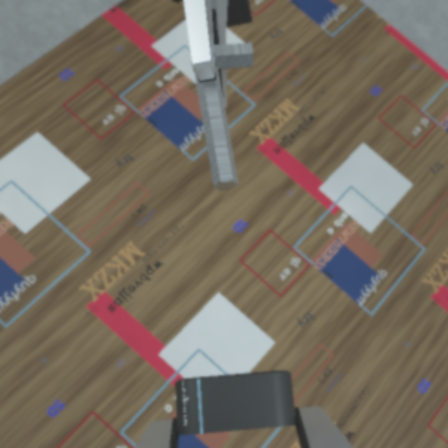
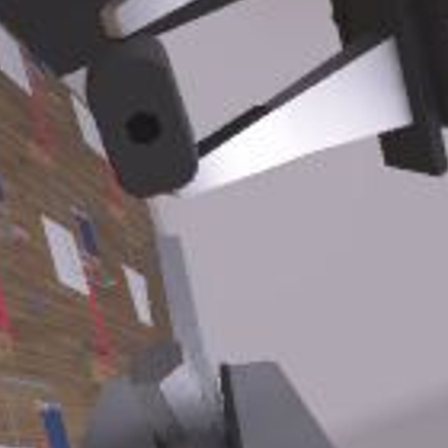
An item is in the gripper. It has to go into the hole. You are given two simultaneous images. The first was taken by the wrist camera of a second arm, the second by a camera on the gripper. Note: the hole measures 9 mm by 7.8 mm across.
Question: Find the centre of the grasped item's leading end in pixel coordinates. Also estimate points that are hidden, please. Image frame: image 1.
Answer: (226, 186)
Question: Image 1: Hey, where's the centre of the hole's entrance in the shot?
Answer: (233, 376)
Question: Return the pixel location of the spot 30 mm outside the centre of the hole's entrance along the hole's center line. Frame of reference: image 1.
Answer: (226, 282)
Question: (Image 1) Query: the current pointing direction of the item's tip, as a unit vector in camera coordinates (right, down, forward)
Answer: [0.17, 0.97, -0.17]
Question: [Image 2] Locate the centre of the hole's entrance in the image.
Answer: (143, 128)
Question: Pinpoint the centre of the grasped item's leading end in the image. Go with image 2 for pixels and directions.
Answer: (163, 250)
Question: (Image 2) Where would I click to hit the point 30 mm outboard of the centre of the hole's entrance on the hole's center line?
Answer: (147, 185)
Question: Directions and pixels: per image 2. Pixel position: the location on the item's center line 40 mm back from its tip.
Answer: (194, 410)
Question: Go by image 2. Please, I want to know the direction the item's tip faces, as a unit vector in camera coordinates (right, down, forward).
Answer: [-0.16, -0.47, 0.87]
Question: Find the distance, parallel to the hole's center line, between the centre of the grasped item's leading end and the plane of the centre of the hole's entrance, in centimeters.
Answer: 6.22 cm
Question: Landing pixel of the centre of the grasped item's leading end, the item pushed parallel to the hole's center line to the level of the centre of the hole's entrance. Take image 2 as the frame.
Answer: (151, 116)
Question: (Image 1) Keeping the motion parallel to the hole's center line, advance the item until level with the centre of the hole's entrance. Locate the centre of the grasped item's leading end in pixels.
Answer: (241, 375)
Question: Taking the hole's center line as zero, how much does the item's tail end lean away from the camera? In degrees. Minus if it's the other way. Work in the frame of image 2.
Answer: 4.4
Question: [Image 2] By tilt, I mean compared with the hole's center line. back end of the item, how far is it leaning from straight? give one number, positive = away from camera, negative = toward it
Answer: +4.4°
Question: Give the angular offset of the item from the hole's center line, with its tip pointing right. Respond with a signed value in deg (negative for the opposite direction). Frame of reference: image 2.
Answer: -3.3
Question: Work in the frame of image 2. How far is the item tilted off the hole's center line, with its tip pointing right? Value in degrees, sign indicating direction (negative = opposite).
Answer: -3.3
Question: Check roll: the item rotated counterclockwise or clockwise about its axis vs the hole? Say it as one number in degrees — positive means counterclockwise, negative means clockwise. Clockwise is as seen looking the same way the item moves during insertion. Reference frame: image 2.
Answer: 4.4
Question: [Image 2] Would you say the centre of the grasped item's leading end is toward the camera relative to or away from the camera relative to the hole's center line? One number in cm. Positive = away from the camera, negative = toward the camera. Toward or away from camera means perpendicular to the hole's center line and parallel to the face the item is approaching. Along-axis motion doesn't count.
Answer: -0.29
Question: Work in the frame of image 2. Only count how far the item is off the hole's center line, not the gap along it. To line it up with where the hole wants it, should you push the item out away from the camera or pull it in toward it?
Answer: Push out
